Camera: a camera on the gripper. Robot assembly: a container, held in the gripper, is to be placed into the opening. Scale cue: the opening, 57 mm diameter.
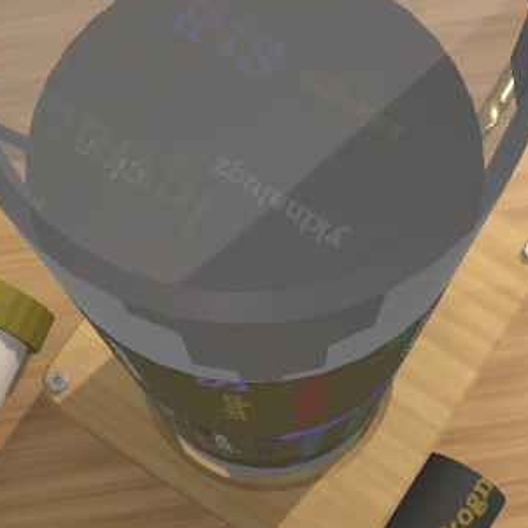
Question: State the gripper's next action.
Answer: It's lined up and straight, so guide it straight in.

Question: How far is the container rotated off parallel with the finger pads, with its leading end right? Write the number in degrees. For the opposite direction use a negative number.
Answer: 0

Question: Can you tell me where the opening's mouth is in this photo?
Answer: [268, 365]

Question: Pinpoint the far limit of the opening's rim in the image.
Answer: [263, 254]

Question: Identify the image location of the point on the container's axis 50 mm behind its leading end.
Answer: [263, 285]

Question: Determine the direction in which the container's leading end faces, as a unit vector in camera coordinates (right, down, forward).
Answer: [0.00, 0.15, 0.99]

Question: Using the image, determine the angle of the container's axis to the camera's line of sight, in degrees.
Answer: 16°

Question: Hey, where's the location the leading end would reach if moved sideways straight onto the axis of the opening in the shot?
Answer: [268, 365]

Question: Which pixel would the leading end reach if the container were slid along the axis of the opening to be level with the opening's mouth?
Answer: [268, 365]

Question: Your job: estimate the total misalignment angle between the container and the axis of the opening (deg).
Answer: 0°
